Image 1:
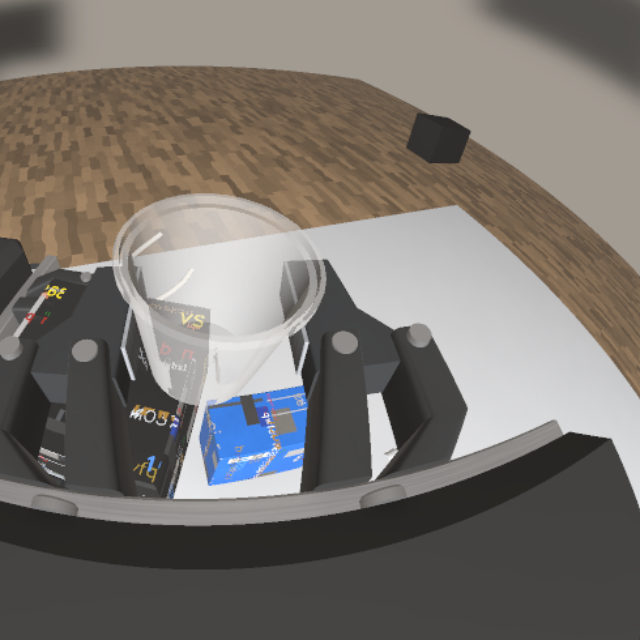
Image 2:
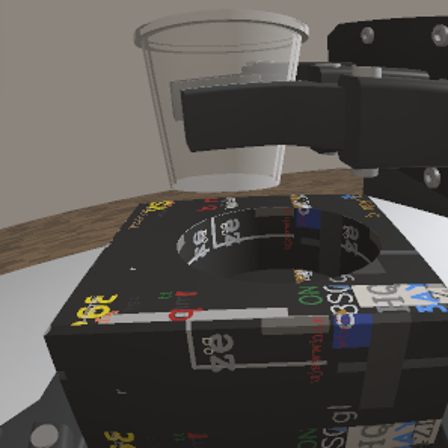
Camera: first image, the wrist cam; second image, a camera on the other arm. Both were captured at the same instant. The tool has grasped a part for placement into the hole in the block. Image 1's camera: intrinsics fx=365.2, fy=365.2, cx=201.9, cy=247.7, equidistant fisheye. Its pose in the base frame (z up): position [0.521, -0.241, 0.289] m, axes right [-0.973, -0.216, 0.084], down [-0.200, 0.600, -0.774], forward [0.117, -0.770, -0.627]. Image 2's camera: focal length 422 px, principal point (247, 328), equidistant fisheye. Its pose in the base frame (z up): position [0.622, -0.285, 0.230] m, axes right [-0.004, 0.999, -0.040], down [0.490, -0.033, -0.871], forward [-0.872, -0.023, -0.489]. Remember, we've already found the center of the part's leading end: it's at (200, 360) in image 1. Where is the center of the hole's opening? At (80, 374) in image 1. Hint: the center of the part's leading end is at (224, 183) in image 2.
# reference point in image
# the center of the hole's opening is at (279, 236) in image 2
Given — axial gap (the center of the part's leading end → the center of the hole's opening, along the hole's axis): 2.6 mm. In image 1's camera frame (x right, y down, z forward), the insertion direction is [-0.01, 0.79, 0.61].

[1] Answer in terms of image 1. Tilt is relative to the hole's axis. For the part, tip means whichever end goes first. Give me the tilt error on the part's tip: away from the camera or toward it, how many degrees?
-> Away from the camera, 4°
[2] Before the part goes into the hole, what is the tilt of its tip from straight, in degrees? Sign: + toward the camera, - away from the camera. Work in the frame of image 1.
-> -4°
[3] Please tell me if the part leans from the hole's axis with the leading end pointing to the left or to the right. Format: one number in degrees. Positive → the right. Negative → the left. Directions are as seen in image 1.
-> -4
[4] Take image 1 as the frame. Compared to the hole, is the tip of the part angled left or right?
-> Left.
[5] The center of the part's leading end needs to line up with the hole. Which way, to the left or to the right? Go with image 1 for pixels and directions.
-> Left
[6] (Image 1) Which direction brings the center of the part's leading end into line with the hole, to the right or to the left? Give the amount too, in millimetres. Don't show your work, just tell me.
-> Left, 30 mm
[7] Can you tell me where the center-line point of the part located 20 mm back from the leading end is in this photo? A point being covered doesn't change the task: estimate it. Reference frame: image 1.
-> (211, 309)
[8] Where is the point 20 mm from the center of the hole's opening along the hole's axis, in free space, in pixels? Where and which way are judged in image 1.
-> (59, 322)
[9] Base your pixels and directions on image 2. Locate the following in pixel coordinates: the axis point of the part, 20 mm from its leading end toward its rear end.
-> (222, 97)
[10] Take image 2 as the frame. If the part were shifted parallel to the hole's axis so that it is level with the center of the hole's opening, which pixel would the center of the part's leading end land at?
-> (225, 194)
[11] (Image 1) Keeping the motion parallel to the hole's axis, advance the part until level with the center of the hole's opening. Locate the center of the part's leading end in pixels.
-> (200, 366)
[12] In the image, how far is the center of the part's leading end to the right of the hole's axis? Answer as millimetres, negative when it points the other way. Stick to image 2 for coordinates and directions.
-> -10
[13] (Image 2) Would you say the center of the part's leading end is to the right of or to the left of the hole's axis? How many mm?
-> Left, 10 mm
